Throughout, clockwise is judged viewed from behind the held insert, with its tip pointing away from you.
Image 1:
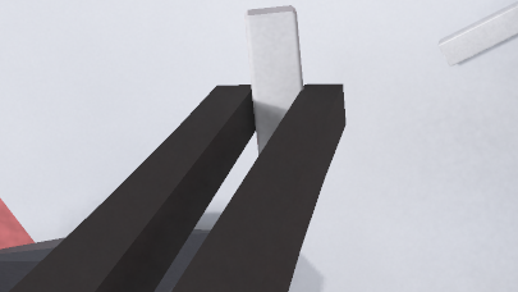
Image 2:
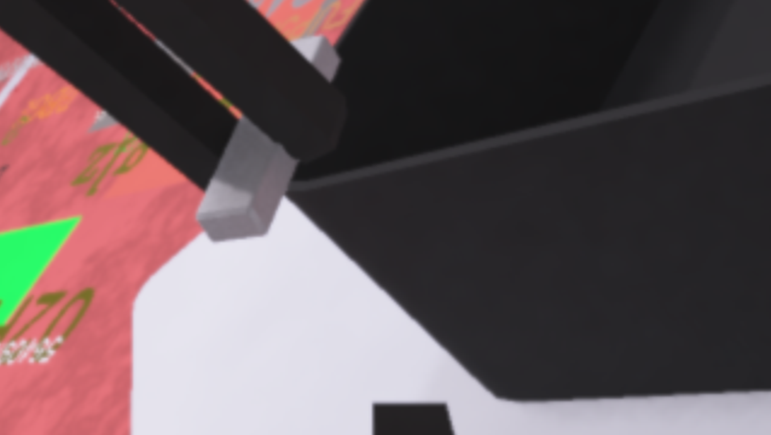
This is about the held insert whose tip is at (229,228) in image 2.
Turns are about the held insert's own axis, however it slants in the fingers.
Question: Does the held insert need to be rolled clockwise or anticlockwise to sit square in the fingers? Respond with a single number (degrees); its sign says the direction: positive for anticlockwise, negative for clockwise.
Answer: -18
